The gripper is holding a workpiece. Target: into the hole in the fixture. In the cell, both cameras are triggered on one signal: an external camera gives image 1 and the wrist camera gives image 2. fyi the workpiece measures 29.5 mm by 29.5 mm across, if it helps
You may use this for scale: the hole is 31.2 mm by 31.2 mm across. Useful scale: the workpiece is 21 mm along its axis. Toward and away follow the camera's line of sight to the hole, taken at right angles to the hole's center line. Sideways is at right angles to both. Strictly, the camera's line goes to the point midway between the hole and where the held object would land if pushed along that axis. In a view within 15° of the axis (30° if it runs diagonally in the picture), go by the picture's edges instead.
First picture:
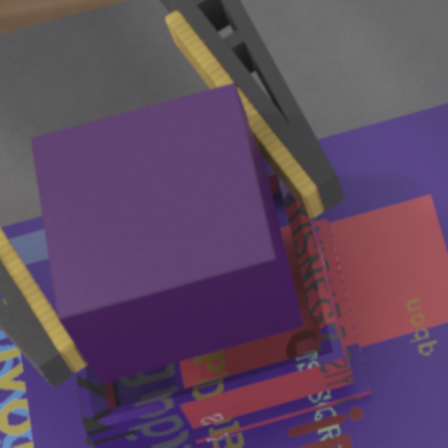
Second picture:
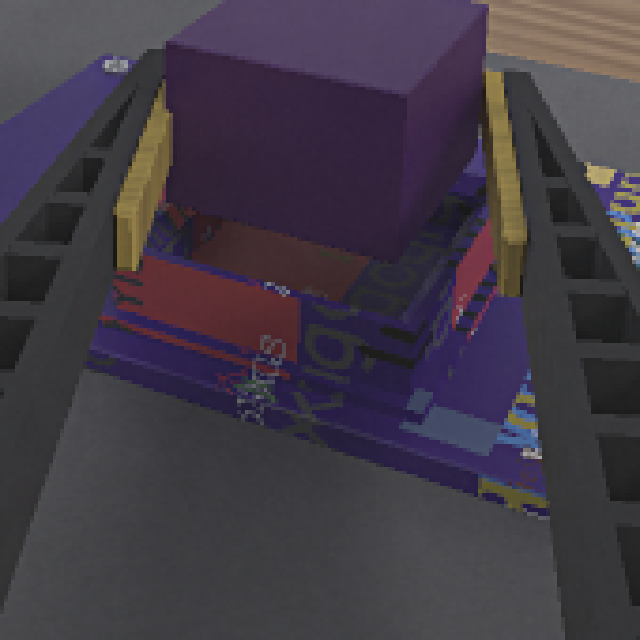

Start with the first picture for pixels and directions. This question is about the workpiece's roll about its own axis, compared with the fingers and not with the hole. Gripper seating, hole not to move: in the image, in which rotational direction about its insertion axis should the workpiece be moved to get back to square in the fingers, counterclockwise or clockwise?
Counterclockwise
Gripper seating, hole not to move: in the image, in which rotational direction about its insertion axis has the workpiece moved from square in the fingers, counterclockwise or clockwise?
Clockwise
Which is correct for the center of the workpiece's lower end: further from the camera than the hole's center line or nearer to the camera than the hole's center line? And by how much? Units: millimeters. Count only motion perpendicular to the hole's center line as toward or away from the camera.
nearer, 0.1 mm
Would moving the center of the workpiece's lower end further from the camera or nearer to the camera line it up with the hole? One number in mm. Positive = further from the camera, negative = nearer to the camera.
0.1
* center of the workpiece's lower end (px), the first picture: (185, 267)
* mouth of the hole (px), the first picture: (192, 281)
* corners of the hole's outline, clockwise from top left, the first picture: (75, 222), (274, 166), (316, 344), (105, 404)
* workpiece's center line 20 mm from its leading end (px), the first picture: (150, 199)
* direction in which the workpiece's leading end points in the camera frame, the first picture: [0.10, 0.53, 0.84]
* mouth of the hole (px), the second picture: (324, 210)
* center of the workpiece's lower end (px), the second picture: (326, 178)
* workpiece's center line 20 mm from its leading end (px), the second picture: (333, 29)
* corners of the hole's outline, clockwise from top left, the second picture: (152, 239), (265, 132), (481, 184), (397, 308)
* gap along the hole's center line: 4.6 mm
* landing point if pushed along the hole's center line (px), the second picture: (324, 210)
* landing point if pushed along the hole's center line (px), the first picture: (192, 282)
